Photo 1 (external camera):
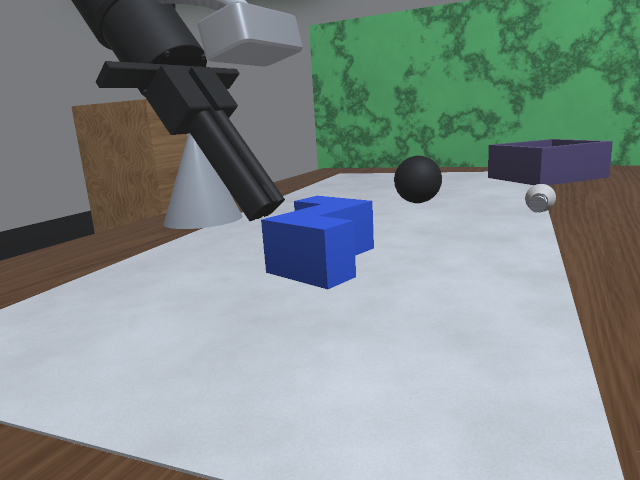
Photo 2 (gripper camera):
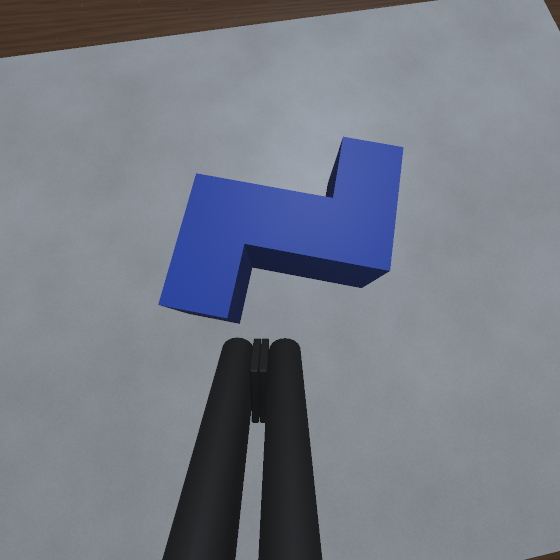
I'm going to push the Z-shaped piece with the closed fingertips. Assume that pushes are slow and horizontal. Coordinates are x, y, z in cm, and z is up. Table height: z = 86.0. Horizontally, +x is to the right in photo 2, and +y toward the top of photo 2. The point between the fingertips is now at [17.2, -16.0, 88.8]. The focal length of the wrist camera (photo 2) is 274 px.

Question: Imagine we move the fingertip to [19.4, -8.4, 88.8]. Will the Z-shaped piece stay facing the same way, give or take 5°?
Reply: No

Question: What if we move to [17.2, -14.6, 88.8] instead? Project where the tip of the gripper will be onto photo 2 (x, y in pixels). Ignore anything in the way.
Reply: [262, 320]

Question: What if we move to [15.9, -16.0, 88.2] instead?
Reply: [228, 362]

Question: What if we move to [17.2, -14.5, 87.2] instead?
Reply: [264, 321]
